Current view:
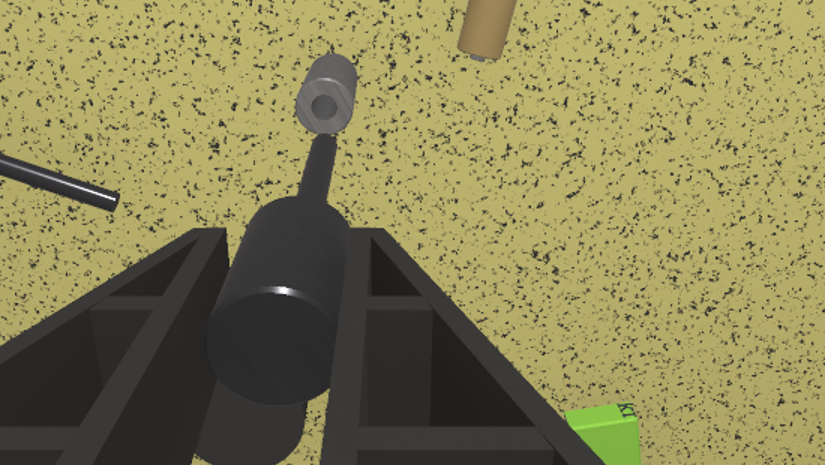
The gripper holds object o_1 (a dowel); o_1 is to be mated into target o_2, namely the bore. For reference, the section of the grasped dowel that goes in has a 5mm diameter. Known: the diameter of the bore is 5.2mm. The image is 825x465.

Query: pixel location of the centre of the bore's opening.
(324, 107)
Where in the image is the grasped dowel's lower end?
(324, 145)
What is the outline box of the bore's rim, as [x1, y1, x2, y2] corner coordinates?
[311, 94, 337, 120]
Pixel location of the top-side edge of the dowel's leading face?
(324, 133)
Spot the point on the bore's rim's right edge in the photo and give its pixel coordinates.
(337, 107)
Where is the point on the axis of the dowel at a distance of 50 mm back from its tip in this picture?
(295, 264)
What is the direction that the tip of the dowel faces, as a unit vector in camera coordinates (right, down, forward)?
[0.00, -0.40, 0.92]
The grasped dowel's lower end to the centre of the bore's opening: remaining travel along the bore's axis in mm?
Can't tell exactly when looking along the axis: roughly 0 to 11 mm. A look from the side would settle it.
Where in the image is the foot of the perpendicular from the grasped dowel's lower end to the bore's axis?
(322, 114)
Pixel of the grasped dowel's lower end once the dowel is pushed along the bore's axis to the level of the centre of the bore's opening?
(326, 137)
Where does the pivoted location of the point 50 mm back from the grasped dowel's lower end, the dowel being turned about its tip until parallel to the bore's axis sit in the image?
(300, 245)
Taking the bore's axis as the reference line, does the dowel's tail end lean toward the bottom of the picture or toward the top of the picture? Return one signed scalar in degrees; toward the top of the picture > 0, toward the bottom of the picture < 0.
-3
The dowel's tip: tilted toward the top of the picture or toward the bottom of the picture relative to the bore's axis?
up
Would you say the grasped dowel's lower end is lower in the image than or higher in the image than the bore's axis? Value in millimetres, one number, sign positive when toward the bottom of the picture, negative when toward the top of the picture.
6.2
